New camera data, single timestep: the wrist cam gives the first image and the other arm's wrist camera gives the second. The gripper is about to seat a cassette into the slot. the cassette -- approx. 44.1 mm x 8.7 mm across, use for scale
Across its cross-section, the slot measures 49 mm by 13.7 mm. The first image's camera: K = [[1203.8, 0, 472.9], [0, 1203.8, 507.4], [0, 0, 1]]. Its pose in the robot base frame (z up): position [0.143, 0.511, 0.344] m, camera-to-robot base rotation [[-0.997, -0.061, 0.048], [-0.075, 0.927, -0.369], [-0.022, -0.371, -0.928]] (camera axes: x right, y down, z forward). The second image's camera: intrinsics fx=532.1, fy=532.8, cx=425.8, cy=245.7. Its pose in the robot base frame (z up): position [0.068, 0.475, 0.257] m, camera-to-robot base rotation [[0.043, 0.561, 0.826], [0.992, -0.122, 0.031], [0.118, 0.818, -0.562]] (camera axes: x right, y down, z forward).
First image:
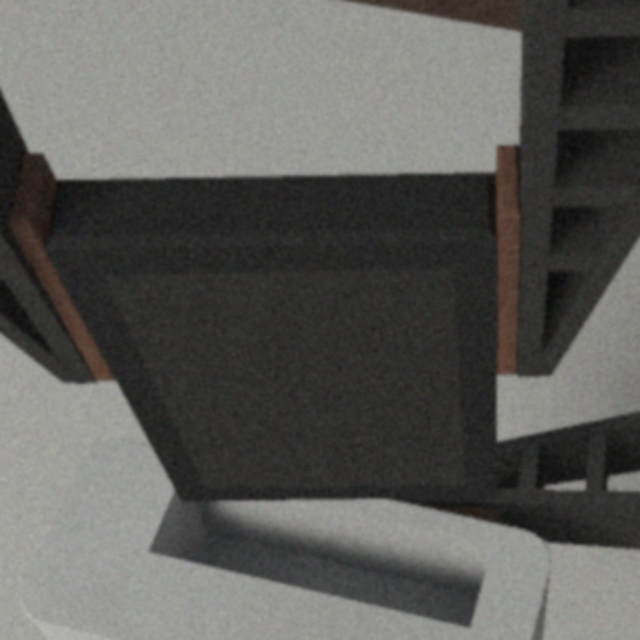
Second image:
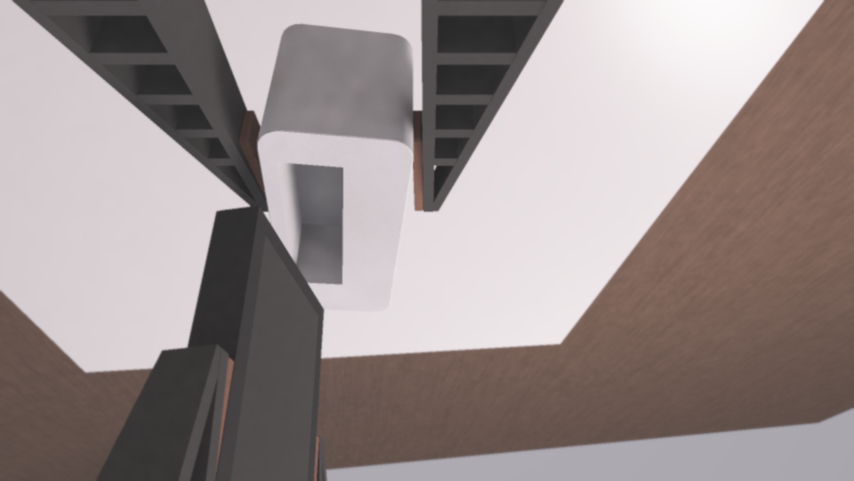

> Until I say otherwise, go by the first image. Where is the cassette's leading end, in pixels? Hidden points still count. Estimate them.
[340, 474]
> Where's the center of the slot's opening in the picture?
[320, 548]
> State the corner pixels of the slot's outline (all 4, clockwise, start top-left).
[181, 473], [493, 544], [470, 628], [148, 552]
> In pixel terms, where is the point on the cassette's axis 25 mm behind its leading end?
[317, 382]
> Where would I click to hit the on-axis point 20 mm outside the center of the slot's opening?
[302, 482]
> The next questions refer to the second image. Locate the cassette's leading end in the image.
[278, 264]
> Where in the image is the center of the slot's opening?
[314, 233]
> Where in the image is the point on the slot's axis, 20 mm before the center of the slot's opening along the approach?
[305, 305]
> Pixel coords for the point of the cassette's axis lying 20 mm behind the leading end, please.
[268, 345]
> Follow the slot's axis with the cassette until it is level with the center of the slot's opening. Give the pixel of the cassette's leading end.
[284, 226]
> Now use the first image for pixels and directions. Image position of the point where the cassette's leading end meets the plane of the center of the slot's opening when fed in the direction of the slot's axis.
[348, 510]
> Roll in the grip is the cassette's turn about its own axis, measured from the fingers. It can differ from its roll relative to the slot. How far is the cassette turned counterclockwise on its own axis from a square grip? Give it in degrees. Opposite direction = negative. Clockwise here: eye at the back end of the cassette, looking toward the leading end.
0.0
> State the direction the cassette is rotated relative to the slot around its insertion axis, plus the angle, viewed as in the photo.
counterclockwise, 14.9°
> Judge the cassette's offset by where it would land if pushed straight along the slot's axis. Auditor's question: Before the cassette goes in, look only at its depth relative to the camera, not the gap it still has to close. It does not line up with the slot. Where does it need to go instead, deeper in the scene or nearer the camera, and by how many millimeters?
Nearer the camera, 5.0 mm
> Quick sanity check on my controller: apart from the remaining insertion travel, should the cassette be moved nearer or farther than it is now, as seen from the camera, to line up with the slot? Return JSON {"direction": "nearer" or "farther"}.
{"direction": "nearer"}
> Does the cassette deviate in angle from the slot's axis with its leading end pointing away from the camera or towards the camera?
away
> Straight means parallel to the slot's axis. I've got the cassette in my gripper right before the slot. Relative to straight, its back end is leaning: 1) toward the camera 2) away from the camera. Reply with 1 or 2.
1
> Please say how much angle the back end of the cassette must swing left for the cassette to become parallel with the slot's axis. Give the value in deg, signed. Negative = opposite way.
-0.9
